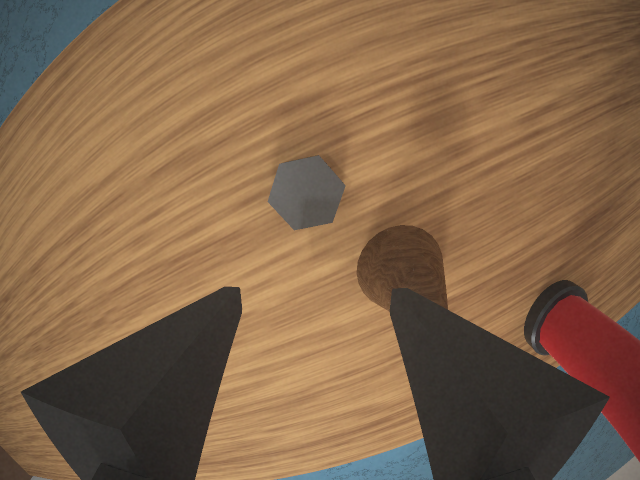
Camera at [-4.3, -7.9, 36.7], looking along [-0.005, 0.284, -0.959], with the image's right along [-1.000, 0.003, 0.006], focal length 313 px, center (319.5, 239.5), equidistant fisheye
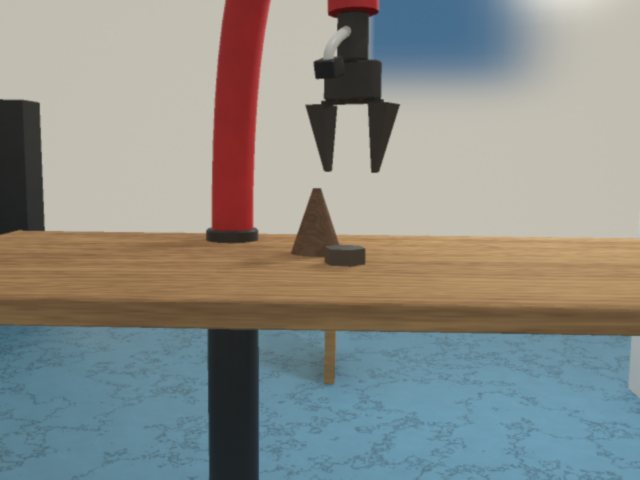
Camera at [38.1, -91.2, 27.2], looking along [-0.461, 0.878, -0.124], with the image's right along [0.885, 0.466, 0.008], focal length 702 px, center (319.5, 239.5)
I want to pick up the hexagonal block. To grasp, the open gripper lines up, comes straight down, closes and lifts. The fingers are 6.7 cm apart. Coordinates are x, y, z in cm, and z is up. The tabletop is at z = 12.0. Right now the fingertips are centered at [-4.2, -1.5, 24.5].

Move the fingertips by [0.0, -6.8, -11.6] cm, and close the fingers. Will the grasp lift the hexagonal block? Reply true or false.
false

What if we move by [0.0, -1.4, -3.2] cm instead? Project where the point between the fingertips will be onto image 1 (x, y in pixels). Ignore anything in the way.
[316, 248]

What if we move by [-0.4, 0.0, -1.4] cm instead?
[325, 287]

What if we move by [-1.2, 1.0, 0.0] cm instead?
[343, 320]

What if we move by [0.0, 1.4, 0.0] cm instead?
[316, 327]
